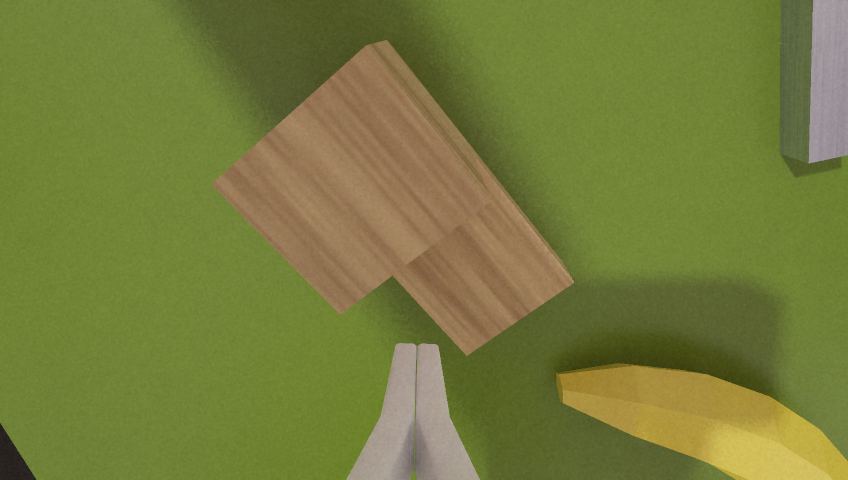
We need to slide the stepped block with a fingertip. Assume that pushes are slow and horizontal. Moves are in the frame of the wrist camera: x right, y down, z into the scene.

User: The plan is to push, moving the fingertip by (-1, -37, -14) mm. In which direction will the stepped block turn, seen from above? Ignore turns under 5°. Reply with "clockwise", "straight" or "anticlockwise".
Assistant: straight

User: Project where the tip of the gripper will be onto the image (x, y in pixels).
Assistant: (412, 223)

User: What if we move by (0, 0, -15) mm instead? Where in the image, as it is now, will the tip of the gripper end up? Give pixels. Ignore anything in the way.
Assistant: (415, 390)

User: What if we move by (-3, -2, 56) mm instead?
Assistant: (411, 328)

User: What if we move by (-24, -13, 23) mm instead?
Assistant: (337, 311)

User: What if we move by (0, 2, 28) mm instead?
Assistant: (417, 357)

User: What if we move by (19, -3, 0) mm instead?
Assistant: (490, 361)

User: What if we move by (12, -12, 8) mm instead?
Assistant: (460, 320)

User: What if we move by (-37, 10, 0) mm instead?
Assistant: (266, 413)

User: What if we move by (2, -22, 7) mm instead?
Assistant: (426, 285)
